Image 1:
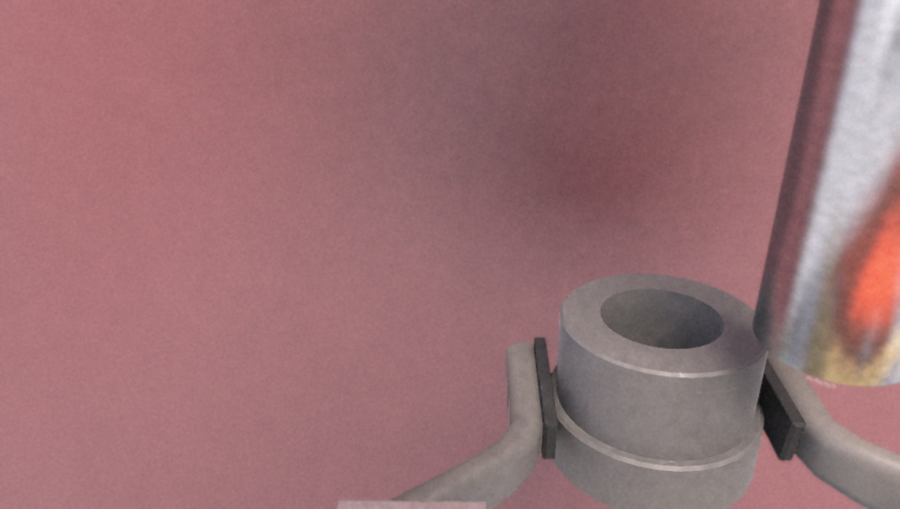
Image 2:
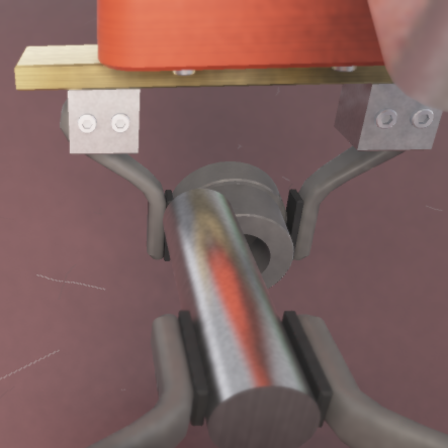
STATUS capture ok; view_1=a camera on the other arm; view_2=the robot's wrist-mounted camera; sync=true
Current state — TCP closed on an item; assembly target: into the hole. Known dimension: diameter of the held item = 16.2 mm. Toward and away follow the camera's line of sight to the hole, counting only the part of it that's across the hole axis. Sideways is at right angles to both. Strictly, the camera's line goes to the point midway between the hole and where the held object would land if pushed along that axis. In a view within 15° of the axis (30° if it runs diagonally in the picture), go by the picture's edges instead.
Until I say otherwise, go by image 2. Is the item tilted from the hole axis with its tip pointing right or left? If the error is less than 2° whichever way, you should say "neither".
left
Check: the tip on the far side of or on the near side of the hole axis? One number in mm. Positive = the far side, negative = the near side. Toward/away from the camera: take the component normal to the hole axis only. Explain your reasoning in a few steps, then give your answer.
Image 2: tip at [197, 219], hole at [236, 259]
Image 1: tip at [832, 337], hole at [660, 316]
Let g be the gap along the axis, d the offset away from image 2's camera, and s the offset to the right in image 2
s ≈ -6.7 mm
In image 2 it looks -11.2 mm out along the axis: 0.66 g + 0.75 d + 0.02 s = -11.2
In image 1 it looks 0.5 mm out along the axis: 0.87 g + 0.4 d - 0.28 s = 0.5
Solving: g = 8.7 mm, d = -22.4 mm
Answer: -22.4
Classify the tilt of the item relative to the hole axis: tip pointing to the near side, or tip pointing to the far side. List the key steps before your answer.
Tip at [197, 219]
50 mm back along its center line: [248, 377]
If it were straight, that would be at [233, 395]
The difference has a component of 14.1 px to the near side
At about 3.85 px/mm, that's 14.1 / 3.85 = 3.7 mm
Its tail end leans asin(3.7 / 50) = 4° that way, so its tip points to the far side
Answer: far side
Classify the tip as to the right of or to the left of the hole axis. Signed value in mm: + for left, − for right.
6.7
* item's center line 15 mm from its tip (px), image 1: [867, 217]
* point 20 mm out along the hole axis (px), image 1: [676, 187]
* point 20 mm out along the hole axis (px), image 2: [250, 313]
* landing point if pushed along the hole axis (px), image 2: [193, 198]
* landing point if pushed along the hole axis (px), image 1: [815, 400]
